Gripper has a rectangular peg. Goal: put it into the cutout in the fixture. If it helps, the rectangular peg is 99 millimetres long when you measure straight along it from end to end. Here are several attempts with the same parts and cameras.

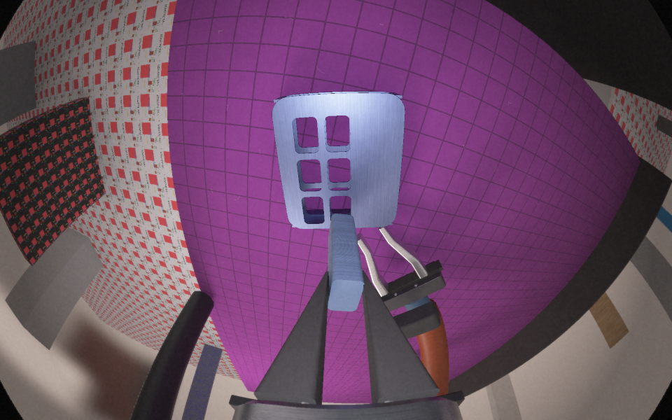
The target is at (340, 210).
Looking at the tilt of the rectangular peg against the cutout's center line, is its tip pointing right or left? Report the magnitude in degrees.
2.2° left
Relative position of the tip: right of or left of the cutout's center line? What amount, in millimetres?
0.4 mm right
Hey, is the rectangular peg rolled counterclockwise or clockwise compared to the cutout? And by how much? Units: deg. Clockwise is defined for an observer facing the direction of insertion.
10.1° clockwise
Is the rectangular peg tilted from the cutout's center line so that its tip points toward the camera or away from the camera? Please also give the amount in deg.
4.5° away
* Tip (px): (340, 228)
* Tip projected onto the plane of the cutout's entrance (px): (340, 215)
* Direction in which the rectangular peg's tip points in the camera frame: [-0.02, -0.48, 0.88]

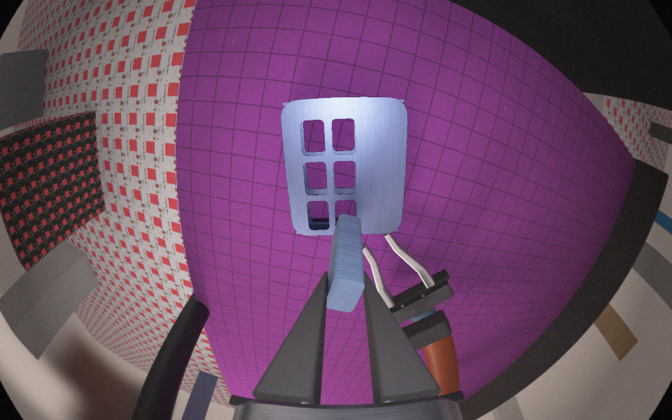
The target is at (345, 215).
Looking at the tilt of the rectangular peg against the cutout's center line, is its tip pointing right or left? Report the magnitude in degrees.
2.3° right
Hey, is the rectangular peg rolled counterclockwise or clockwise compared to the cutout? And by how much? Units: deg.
16.7° clockwise
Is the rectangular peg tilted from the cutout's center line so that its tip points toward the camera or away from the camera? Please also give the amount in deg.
2.4° toward
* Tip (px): (346, 229)
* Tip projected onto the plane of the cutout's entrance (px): (345, 220)
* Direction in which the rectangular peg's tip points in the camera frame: [0.05, -0.46, 0.88]

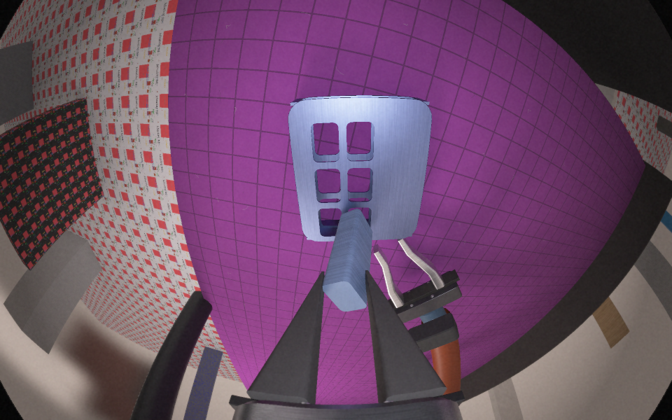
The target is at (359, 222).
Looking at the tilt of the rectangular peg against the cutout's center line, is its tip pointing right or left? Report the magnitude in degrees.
8.7° right
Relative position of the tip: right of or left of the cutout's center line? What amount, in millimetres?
3.3 mm left
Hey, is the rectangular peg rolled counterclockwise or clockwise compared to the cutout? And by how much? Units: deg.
27.1° counterclockwise
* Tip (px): (356, 224)
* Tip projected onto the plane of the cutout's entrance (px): (356, 221)
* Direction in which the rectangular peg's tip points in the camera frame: [0.16, -0.54, 0.83]

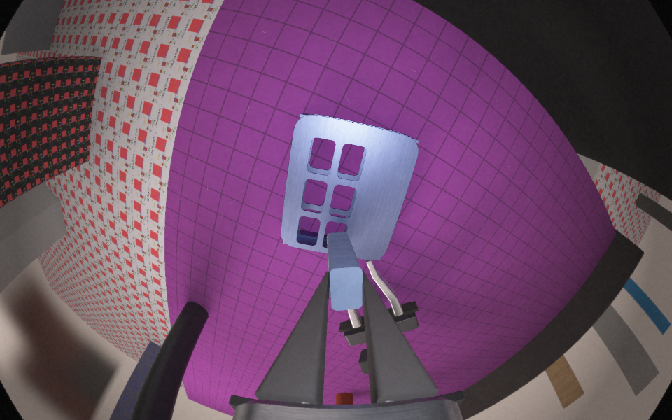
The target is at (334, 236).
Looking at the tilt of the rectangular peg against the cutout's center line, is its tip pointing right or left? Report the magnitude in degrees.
4.0° left
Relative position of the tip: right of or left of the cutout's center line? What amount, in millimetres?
4.2 mm right
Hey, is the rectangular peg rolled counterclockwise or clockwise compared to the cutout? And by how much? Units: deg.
13.5° counterclockwise
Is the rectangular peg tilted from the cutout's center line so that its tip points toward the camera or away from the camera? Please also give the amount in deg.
15.3° away
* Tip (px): (337, 248)
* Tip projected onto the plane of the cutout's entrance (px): (338, 240)
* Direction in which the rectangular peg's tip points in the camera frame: [-0.06, -0.17, 0.98]

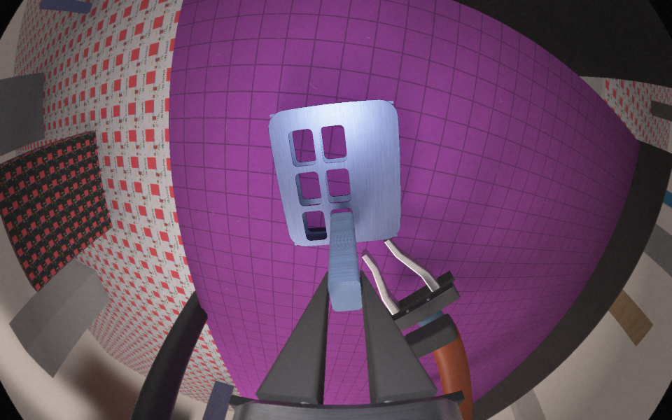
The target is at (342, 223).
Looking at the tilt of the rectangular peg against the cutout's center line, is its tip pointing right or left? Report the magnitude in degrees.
0.6° left
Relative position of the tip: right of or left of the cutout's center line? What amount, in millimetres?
0.8 mm right
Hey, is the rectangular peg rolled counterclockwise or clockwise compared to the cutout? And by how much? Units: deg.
0.7° counterclockwise
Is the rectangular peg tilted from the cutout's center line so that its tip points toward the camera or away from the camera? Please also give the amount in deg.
5.7° toward
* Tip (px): (343, 227)
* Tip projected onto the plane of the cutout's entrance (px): (343, 222)
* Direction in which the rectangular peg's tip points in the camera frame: [0.00, -0.50, 0.86]

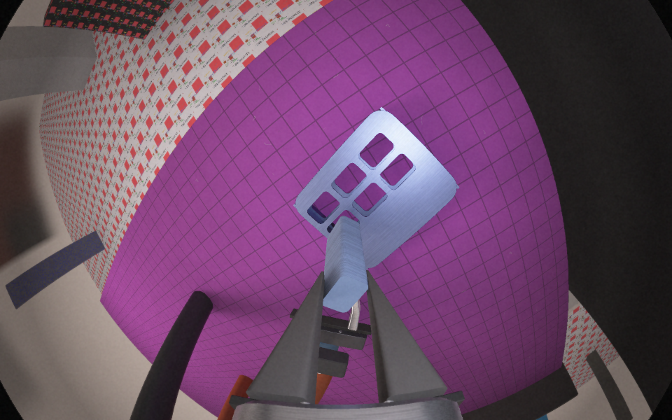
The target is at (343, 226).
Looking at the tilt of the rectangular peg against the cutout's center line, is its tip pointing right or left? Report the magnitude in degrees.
10.3° left
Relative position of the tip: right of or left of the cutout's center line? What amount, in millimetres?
2.5 mm right
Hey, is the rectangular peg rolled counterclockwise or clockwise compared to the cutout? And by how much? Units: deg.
12.1° counterclockwise
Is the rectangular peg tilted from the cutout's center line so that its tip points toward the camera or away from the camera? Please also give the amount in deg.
3.0° toward
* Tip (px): (343, 232)
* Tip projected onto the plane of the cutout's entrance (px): (345, 224)
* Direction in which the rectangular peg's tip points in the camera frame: [0.02, -0.42, 0.91]

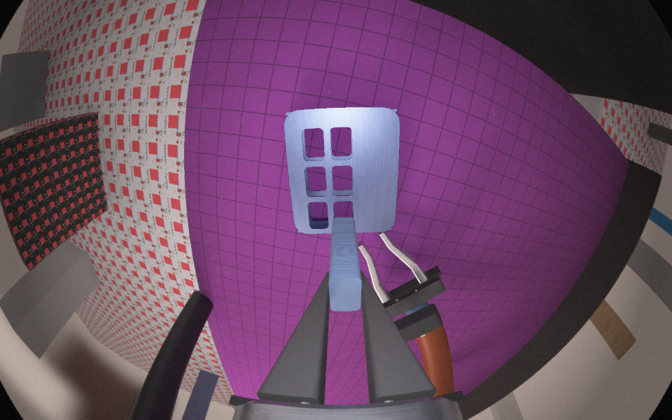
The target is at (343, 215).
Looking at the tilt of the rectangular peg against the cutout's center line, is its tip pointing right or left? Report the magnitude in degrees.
0.0°
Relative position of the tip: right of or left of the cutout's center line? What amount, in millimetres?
0.0 mm
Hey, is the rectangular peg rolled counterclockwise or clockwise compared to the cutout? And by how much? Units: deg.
0.0°
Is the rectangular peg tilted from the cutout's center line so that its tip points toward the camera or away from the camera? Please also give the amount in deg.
0.0°
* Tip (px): (343, 232)
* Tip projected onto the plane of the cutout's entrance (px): (343, 215)
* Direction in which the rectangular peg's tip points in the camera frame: [0.02, -0.42, 0.91]

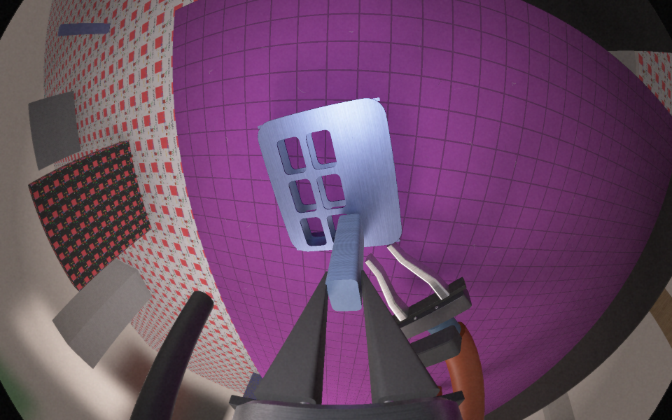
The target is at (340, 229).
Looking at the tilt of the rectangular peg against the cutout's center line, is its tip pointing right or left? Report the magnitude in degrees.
3.3° left
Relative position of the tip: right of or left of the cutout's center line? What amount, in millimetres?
12.4 mm right
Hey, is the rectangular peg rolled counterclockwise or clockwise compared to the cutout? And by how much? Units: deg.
2.7° clockwise
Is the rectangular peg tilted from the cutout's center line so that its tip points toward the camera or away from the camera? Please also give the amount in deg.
0.8° toward
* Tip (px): (351, 229)
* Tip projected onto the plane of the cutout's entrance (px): (351, 228)
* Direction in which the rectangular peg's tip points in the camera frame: [0.11, -0.47, 0.87]
